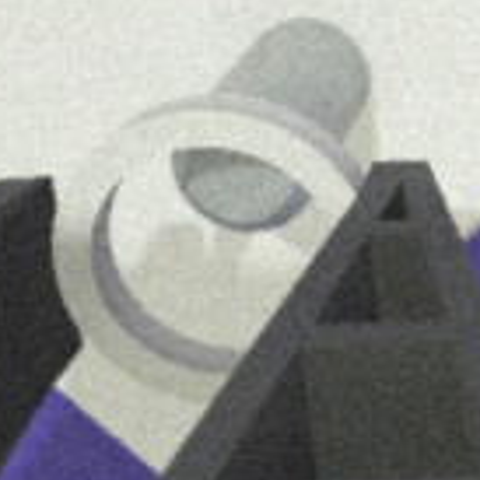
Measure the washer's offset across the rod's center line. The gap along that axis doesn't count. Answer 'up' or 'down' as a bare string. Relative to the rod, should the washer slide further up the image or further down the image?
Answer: up

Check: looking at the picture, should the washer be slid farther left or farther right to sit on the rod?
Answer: Farther left

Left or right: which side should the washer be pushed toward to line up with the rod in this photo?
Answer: left
